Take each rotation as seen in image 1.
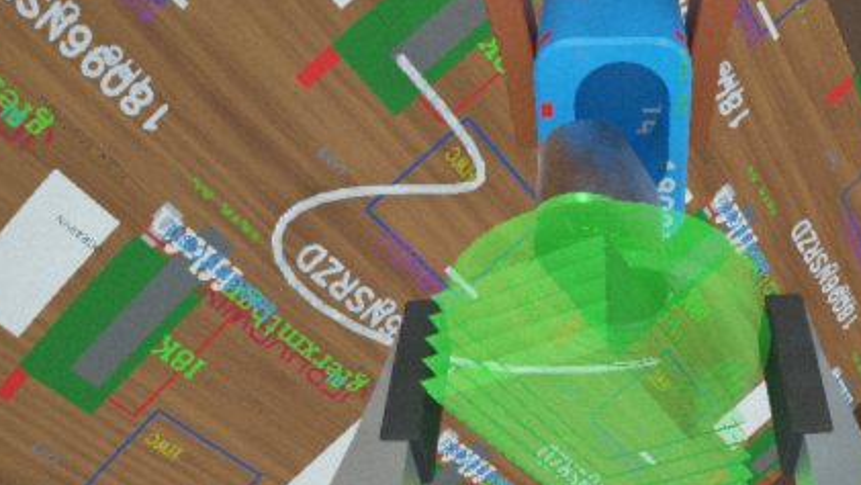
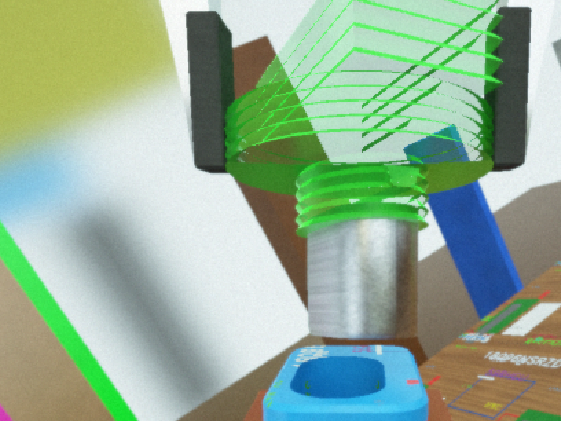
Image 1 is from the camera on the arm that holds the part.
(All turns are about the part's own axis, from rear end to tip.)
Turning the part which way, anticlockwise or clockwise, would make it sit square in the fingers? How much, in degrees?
26° clockwise
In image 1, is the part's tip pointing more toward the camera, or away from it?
away
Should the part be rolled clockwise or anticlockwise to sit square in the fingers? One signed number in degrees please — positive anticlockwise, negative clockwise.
-26
